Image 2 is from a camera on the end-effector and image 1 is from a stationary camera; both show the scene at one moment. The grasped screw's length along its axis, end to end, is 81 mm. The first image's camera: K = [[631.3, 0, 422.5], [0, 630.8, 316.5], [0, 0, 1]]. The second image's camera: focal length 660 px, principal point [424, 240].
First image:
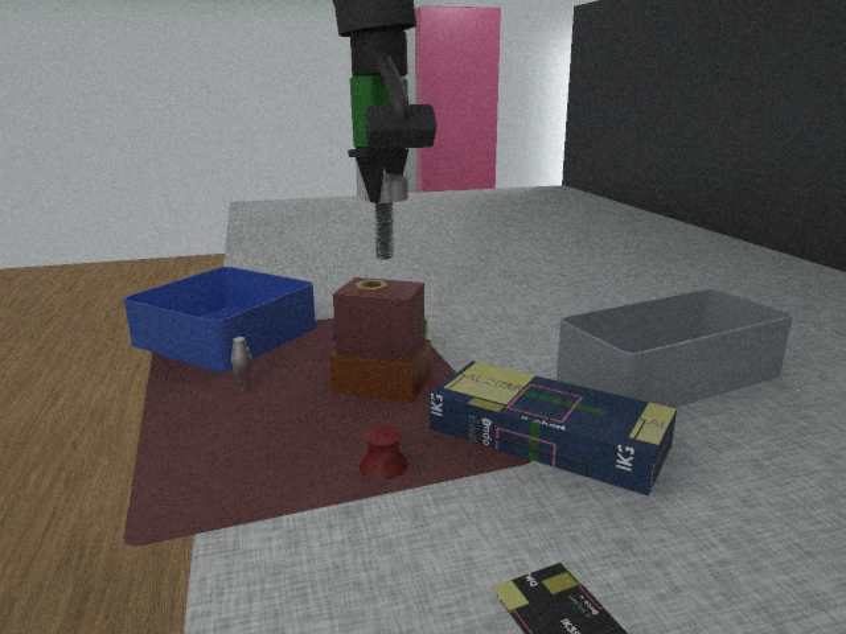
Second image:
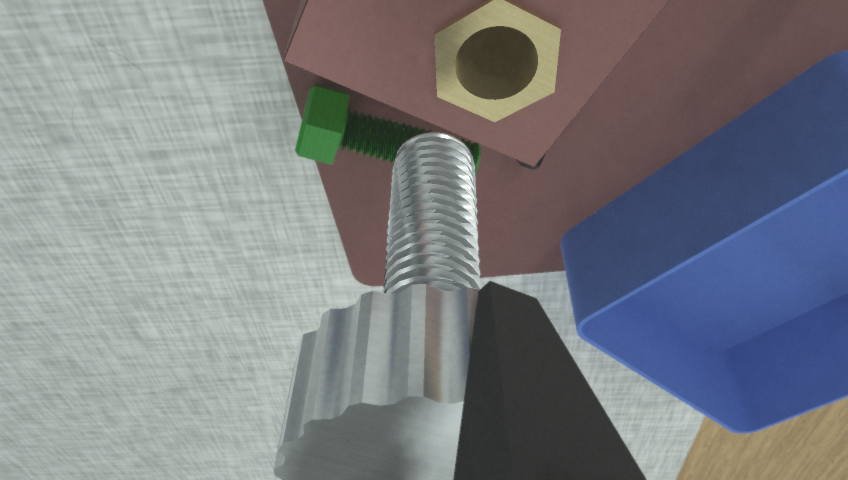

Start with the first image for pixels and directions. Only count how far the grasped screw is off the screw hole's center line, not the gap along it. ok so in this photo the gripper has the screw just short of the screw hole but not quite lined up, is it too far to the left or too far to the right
too far to the right

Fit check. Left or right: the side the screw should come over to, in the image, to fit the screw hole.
Left

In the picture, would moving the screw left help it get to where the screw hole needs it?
Yes

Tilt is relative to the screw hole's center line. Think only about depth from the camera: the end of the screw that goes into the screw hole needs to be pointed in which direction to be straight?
Toward the camera

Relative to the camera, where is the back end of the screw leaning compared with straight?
Toward the camera

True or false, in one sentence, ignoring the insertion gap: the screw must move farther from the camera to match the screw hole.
False, it must not move farther from the camera.

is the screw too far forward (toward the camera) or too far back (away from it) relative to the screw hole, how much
too far back, 15 mm
